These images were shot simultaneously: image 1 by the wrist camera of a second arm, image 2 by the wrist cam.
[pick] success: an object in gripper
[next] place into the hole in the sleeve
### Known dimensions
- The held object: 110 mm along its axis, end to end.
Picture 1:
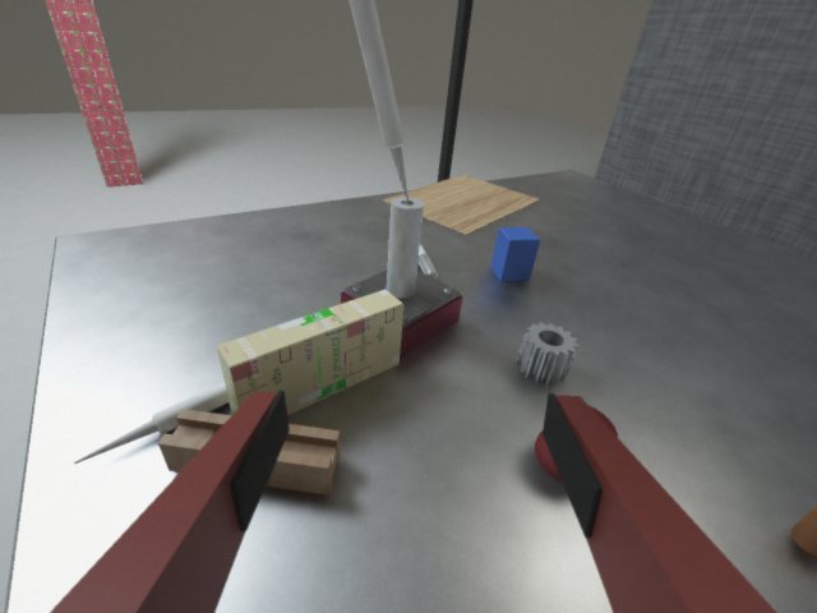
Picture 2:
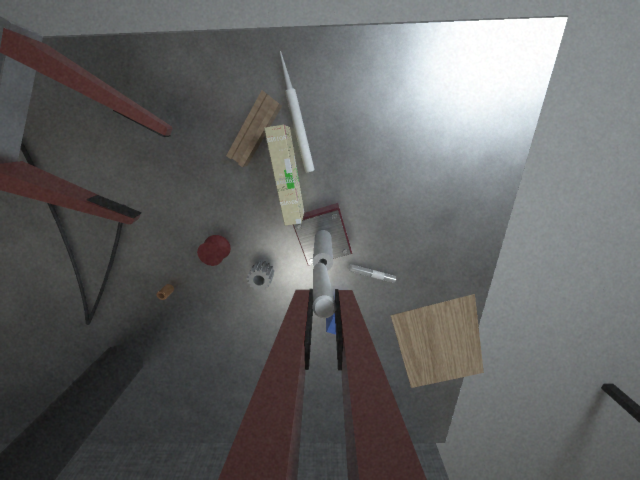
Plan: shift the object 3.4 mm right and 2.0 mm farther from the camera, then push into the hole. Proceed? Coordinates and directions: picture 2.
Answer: No. Tilt the object's back end 18° farther from the camera, pivoting on its leading end. Then make that move, and push it straight in.
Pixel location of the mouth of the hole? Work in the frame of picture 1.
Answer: (407, 202)
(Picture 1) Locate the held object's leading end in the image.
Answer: (407, 200)
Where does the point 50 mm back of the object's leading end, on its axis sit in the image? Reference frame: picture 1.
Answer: (386, 106)
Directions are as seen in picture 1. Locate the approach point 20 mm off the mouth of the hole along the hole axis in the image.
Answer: (410, 167)
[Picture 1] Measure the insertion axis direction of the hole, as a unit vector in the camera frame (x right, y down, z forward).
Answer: [-0.08, 0.82, 0.56]
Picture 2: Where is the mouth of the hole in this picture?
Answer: (322, 262)
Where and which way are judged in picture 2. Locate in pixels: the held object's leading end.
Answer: (319, 261)
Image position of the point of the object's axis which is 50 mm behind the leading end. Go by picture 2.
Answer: (320, 275)
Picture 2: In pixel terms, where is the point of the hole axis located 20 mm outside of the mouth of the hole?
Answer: (322, 273)
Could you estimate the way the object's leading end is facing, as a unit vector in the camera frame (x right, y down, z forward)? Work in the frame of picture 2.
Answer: [-0.02, -0.09, 1.00]
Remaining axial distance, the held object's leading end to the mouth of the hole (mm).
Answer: 2.9 mm
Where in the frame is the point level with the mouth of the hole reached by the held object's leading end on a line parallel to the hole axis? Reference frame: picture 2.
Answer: (319, 260)
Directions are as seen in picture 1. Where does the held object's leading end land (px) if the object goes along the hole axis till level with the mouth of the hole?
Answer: (407, 205)
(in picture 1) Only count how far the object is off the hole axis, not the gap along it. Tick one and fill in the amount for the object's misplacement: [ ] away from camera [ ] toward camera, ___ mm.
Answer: Toward camera, 4.0 mm
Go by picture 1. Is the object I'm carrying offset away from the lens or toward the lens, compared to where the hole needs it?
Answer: It's offset toward the lens.
